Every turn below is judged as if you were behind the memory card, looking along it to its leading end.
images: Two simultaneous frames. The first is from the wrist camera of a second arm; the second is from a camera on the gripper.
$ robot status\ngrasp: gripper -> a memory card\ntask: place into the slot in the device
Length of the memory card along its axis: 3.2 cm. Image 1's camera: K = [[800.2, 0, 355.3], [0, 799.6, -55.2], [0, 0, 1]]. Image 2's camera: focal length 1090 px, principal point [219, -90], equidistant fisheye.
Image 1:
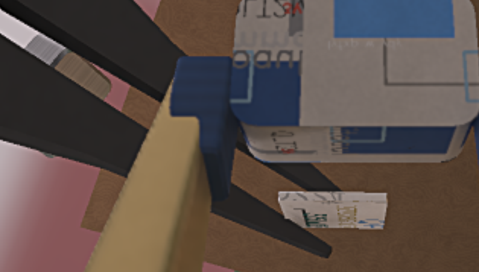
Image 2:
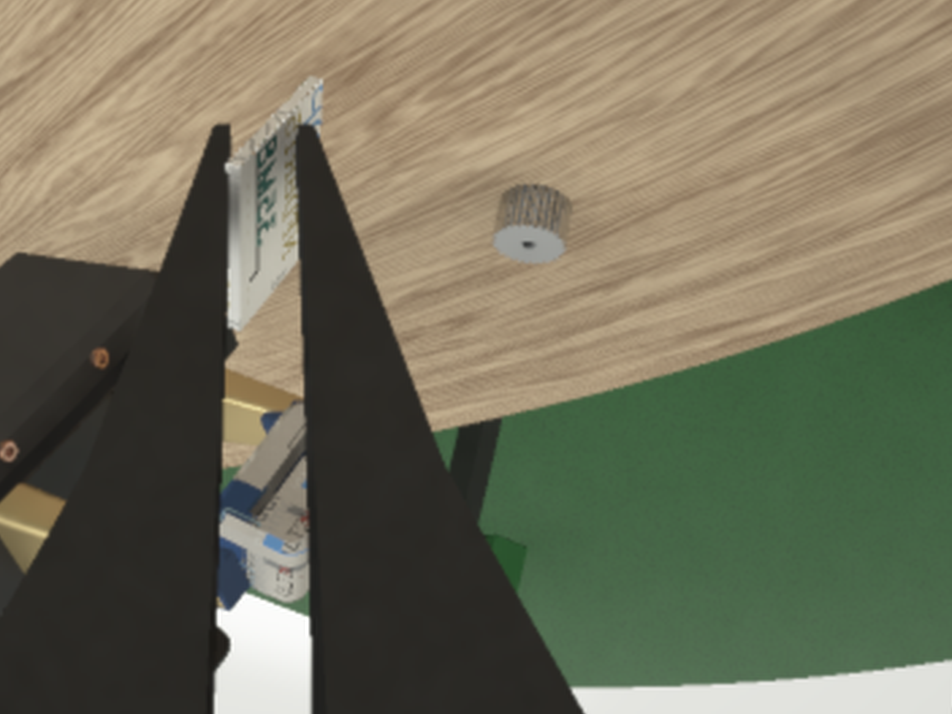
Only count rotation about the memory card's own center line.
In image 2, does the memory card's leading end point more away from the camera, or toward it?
away
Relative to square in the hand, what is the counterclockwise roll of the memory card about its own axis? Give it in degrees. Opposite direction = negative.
-30
